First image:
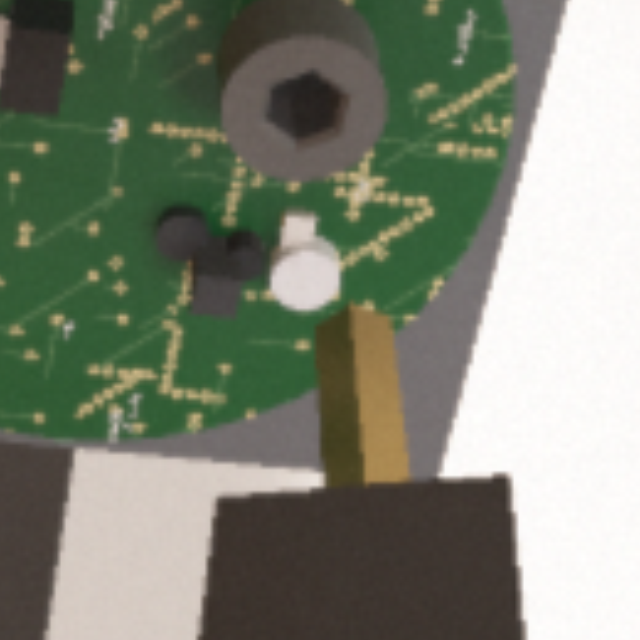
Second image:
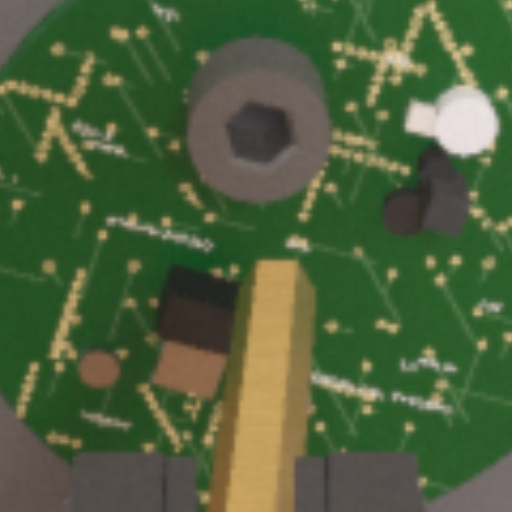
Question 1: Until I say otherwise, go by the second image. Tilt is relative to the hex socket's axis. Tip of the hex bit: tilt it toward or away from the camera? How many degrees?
Away, 1.6°

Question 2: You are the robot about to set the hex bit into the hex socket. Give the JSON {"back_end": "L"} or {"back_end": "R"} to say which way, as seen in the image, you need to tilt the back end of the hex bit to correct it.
{"back_end": "R"}

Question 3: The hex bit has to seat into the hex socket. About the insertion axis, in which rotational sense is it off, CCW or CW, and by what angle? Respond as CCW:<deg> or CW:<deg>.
CCW:17.5

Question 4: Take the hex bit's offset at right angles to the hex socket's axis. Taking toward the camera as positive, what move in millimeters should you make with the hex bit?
-1.4 mm

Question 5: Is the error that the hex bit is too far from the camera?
No
